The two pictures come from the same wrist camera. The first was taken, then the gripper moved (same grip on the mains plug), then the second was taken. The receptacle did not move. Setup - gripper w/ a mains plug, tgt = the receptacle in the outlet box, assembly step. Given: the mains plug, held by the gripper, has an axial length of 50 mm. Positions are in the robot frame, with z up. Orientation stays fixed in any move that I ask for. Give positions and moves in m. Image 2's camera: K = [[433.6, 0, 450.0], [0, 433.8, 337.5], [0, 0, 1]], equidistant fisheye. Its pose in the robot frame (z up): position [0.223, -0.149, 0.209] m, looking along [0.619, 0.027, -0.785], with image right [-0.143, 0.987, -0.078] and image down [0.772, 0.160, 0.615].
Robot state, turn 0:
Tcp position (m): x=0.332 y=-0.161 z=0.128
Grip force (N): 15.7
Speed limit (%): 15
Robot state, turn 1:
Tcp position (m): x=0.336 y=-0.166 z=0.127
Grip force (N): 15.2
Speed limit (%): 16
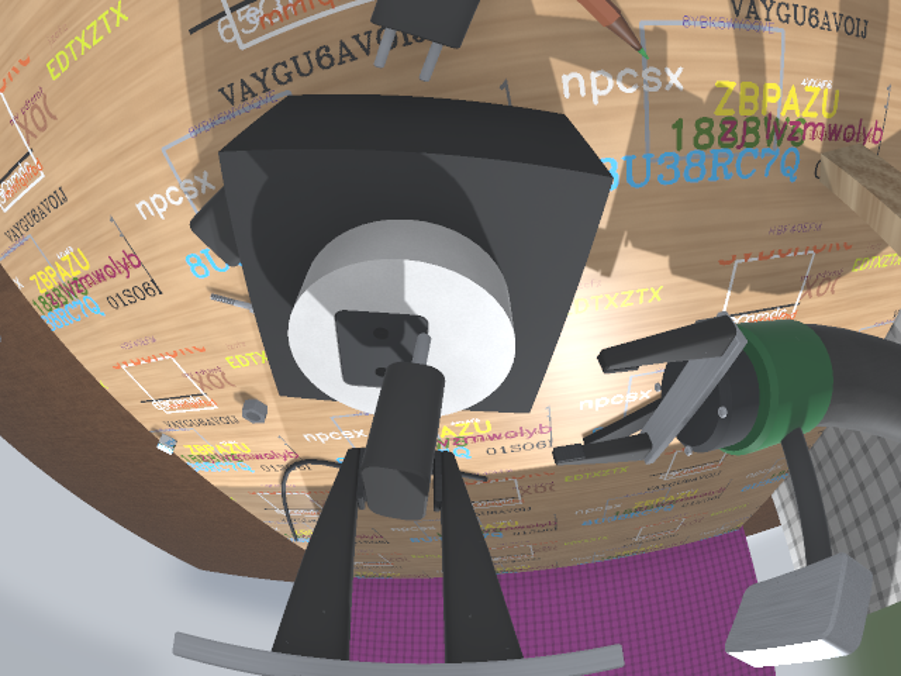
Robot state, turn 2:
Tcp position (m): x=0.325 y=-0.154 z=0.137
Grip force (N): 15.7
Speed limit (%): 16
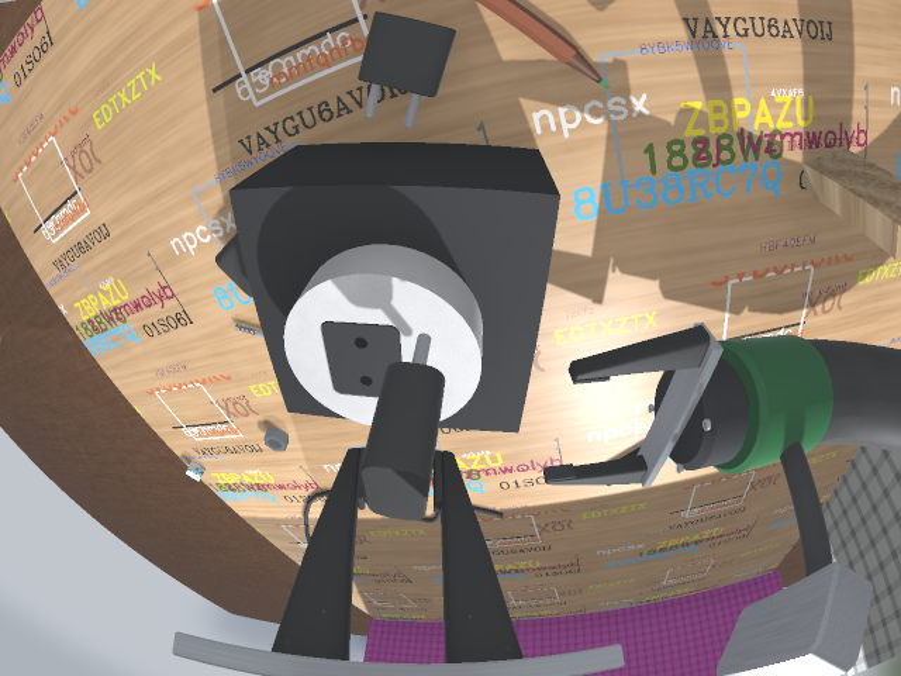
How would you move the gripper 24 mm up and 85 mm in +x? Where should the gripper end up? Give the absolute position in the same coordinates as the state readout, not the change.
x=0.410 y=-0.154 z=0.161
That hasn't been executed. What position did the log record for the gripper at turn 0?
x=0.332 y=-0.161 z=0.128
